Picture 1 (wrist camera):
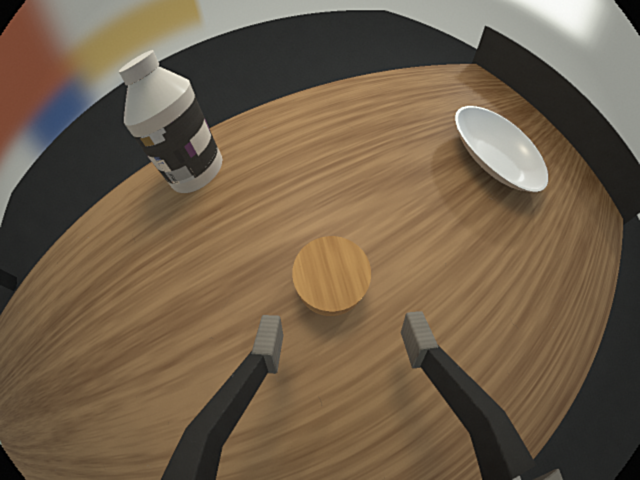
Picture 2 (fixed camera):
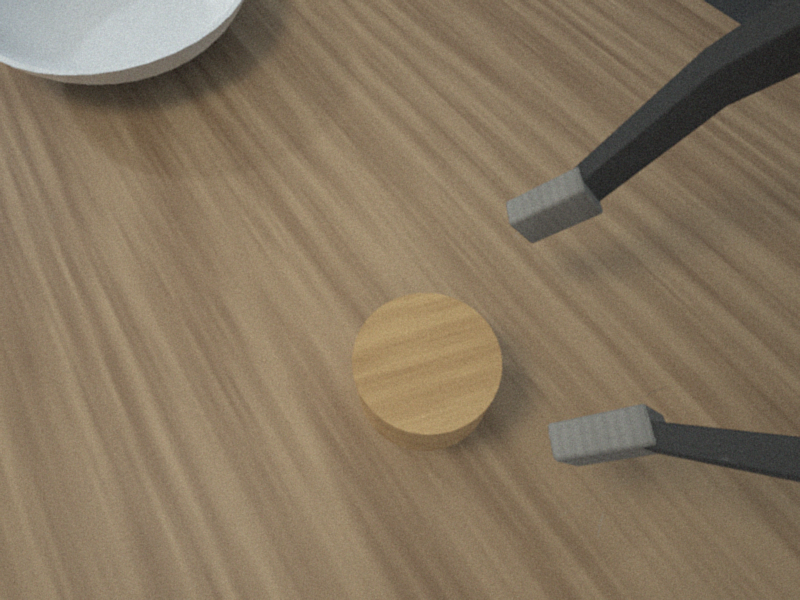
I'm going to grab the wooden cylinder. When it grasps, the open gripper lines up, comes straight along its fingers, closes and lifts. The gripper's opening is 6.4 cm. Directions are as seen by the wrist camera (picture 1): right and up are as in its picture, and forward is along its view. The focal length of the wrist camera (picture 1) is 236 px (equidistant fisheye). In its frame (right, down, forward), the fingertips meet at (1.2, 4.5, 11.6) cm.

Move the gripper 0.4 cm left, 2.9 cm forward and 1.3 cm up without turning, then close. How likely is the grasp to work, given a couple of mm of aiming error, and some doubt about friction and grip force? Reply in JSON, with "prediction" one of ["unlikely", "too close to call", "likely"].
{"prediction": "likely"}
